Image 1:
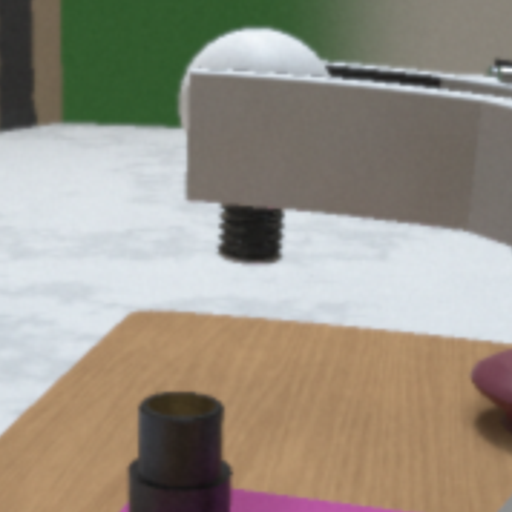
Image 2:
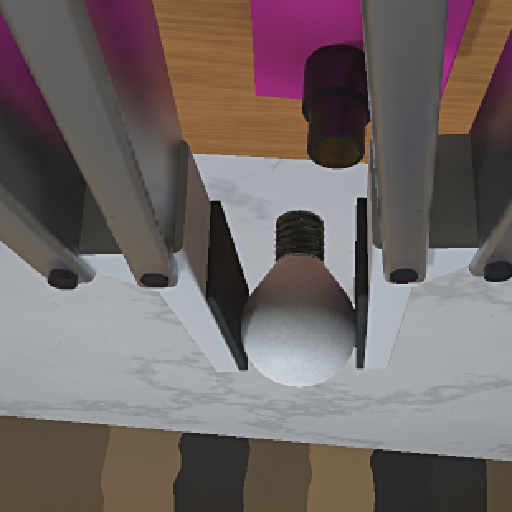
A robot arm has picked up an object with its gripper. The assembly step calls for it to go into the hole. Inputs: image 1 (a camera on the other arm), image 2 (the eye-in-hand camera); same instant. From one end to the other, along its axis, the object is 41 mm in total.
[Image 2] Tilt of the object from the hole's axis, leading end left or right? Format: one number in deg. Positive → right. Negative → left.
-2.9
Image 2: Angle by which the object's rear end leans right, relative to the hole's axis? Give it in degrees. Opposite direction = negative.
2.9
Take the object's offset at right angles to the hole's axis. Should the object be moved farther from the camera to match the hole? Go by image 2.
Yes
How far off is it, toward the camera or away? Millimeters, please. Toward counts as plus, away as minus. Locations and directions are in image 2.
+10 mm
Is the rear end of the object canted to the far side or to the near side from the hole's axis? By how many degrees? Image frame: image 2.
2.0° to the near side
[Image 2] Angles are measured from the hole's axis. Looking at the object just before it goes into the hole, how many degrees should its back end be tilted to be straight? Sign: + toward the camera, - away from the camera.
-2.0°
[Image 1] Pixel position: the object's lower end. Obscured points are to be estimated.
[249, 256]
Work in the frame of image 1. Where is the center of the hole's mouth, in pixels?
[181, 404]
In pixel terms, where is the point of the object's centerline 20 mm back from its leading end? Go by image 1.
[255, 148]
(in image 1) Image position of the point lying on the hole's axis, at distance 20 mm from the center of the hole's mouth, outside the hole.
[183, 298]
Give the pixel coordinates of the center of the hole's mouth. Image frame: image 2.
[335, 153]
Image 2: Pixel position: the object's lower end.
[300, 222]
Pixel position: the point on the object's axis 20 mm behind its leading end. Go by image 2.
[299, 298]
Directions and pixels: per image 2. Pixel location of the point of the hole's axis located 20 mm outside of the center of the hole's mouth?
[332, 220]
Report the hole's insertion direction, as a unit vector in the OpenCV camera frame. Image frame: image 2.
[0.05, -0.97, 0.25]
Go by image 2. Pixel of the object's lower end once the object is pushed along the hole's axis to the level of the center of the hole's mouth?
[306, 126]
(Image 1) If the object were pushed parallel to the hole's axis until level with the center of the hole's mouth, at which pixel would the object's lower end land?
[244, 396]
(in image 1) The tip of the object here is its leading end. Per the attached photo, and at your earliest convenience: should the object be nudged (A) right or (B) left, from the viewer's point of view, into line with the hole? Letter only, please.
B
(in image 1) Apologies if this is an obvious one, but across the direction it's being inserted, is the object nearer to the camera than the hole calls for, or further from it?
further
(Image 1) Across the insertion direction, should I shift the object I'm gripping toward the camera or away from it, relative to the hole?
I should shift it toward the camera.
